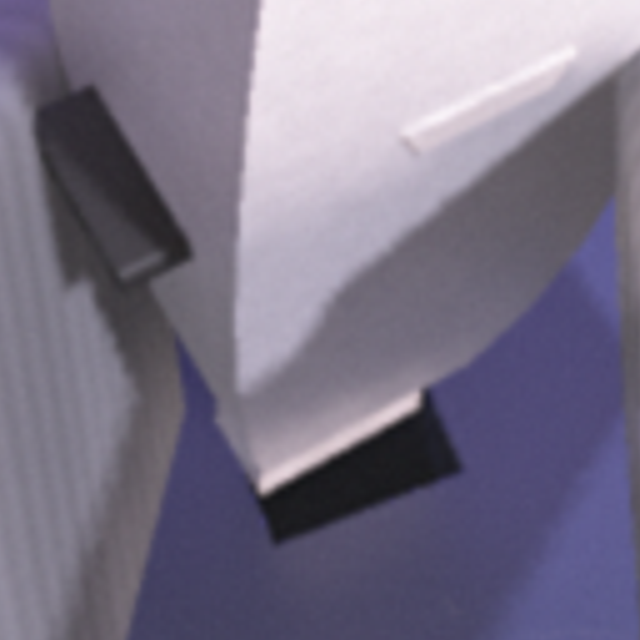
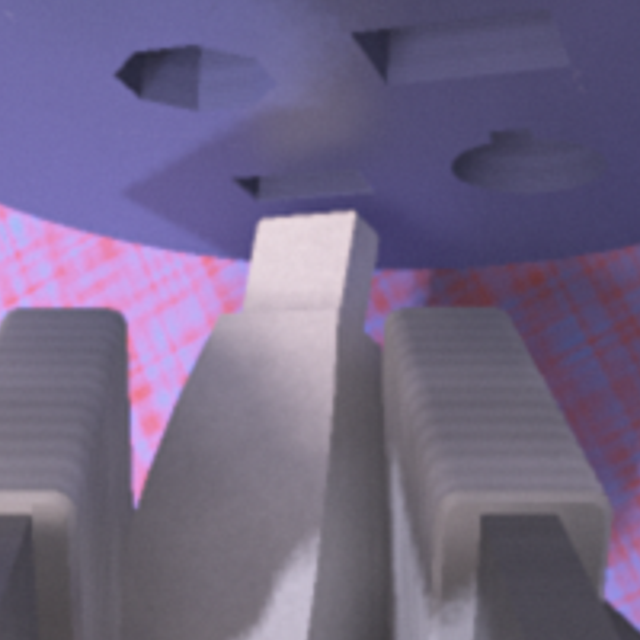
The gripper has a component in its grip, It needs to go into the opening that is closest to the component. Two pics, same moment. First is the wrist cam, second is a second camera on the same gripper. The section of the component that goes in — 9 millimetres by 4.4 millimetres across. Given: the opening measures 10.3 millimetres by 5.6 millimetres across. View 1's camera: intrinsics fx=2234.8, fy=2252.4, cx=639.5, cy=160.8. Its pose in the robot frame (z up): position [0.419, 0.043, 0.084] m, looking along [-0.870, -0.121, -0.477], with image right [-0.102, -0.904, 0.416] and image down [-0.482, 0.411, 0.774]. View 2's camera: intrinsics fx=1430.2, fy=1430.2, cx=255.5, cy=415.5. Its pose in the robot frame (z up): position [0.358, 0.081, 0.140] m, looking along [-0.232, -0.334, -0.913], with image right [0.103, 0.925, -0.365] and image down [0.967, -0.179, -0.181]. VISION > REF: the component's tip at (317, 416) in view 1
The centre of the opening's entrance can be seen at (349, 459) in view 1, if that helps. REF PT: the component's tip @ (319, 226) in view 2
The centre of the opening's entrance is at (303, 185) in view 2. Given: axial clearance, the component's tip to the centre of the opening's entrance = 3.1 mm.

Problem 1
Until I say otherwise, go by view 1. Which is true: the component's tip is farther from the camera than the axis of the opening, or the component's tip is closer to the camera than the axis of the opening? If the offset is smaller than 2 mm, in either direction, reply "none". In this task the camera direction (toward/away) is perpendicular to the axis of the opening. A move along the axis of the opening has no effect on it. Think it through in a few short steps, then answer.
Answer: View 1: leading end at (317, 416), opening at (349, 459)
View 2: leading end at (319, 226), opening at (303, 185)
Let g be the gap along the axis, d the offset away from view 1's camera, and s the offset to the right in view 1
s ≈ -1.3 mm
In view 1 it looks 2.4 mm out along the axis: 0.43 g + 0.9 d + 0.01 s = 2.4
In view 2 it looks 3.3 mm out along the axis: 0.94 g + 0.33 d + 0.04 s = 3.3
Solving: g = 3.2 mm, d = 1.2 mm
Answer: none
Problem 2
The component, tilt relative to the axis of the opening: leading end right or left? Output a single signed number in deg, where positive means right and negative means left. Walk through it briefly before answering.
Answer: Leading end at (317, 416)
30 mm back along its center line: (354, 143)
If it were straight, that would be at (260, 70)
The difference has a component of 80.8 px right
At about 25.98 px/mm, that's 80.8 / 25.98 = 3.1 mm
Its rear end leans asin(3.1 / 30) = 6° that way, so its leading end points left
Answer: -6
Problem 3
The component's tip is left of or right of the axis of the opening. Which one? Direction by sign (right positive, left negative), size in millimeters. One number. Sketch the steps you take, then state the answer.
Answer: Leading end at (317, 416), opening at (349, 459)
Gap along the axis ≈ 3.1 mm
Pushed straight in, it lands at (321, 443)
Its miss has a component of 25.7 px left
Scale that way ≈ 19.65 px/mm
Offset = 25.7 / 19.65 = 1.3 mm
Answer: -1.3
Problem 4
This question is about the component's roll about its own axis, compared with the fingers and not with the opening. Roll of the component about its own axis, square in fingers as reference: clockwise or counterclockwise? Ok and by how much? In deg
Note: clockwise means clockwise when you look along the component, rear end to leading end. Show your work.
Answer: Across its leading end, its midline runs from (241, 457) to (390, 376)
Square in the fingers, that would run from (230, 415) to (402, 417)
So it's rolled about 30° counterclockwise
Answer: counterclockwise, 30°
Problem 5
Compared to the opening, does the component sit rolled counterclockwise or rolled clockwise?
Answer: counterclockwise
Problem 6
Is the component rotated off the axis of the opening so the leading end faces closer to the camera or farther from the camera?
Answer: farther
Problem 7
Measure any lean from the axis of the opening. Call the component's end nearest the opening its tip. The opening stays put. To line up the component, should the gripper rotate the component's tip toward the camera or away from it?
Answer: Rotate the tip 7° toward the camera.
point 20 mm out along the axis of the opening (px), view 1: (322, 261)
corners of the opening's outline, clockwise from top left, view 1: (236, 449), (422, 378), (463, 469), (273, 544)
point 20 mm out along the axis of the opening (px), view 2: (292, 425)
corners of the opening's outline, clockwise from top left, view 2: (232, 179), (352, 168), (373, 192), (257, 201)
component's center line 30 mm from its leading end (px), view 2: (256, 583)
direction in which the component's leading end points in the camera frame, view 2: [0.17, -0.95, 0.28]
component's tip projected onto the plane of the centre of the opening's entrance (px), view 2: (320, 190)
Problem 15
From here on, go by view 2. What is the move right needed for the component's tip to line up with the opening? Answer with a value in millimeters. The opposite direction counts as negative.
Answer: -1.4
